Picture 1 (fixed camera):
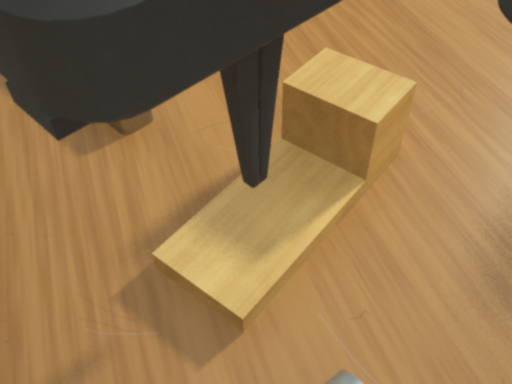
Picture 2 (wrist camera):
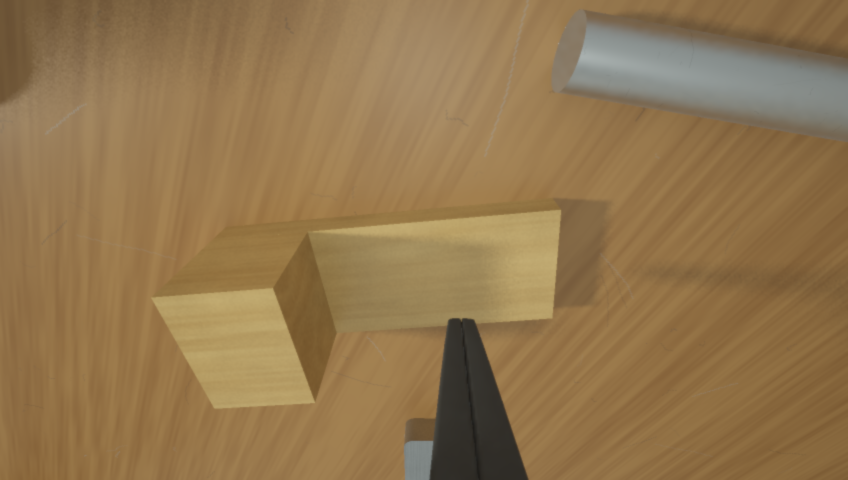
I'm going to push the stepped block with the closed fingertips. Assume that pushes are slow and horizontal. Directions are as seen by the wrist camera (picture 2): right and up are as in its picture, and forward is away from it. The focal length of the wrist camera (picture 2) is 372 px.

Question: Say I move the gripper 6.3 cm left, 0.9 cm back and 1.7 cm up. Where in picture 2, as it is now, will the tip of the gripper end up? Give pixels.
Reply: (232, 267)

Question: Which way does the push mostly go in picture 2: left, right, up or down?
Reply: left

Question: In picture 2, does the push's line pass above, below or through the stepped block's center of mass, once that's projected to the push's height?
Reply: Above it

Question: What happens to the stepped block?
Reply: It slides, and turns counterclockwise by about 15° (seen from above).

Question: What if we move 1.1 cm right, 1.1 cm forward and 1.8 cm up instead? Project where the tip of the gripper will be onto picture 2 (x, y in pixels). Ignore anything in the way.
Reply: (490, 259)
